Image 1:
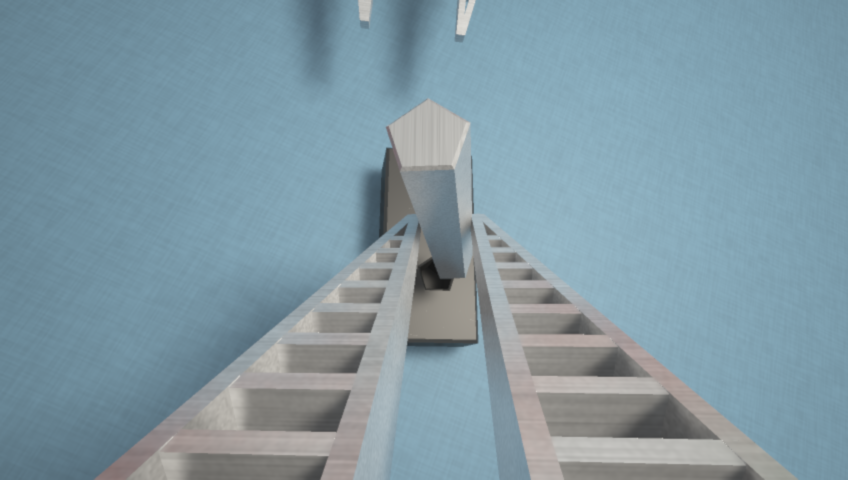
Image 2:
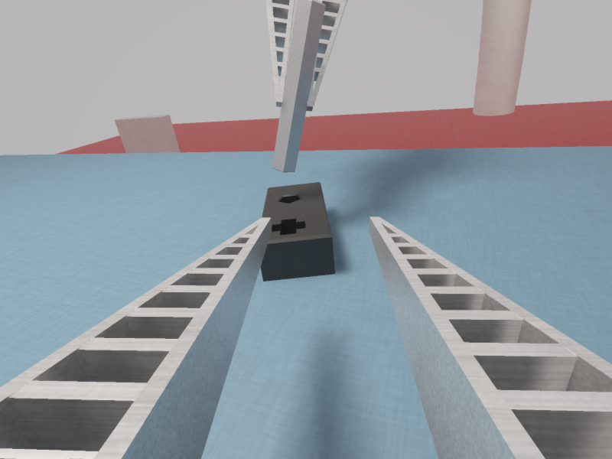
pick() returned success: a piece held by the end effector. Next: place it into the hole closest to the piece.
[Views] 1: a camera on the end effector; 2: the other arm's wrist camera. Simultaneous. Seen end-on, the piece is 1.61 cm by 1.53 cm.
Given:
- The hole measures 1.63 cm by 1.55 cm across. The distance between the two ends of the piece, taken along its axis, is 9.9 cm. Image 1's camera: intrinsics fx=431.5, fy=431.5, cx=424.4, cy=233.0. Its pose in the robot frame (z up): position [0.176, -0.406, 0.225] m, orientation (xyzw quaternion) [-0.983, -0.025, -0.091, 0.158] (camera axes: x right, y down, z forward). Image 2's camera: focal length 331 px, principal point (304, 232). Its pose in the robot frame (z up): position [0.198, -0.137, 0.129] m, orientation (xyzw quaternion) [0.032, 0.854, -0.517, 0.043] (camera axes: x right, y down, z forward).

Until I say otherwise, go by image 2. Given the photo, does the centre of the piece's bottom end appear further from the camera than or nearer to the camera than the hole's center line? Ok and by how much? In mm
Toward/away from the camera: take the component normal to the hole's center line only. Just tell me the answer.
Further, 0.3 mm

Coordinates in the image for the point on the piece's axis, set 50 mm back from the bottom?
(296, 93)

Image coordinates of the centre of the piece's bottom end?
(283, 169)

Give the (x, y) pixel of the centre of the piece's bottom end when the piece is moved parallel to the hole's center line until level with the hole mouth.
(287, 198)

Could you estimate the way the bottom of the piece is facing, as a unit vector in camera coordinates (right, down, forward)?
[-0.19, 0.88, 0.44]

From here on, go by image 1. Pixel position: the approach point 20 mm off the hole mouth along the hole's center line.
(448, 262)

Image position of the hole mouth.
(437, 273)

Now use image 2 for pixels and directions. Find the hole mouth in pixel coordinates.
(289, 198)

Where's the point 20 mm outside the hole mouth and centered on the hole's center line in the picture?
(285, 172)

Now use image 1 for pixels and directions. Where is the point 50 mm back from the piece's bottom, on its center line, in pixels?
(444, 221)

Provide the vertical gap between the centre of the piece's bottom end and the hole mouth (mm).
22.1 mm

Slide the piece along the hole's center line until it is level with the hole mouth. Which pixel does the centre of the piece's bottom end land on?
(440, 273)

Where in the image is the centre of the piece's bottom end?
(452, 261)

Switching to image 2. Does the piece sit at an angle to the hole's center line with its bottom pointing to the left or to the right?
Left

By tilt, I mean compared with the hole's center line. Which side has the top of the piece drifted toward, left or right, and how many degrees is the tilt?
Right, 17°

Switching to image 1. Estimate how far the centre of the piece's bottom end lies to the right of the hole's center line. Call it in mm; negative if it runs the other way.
1.3

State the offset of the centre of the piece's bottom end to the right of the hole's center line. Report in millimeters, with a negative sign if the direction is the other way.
1.3
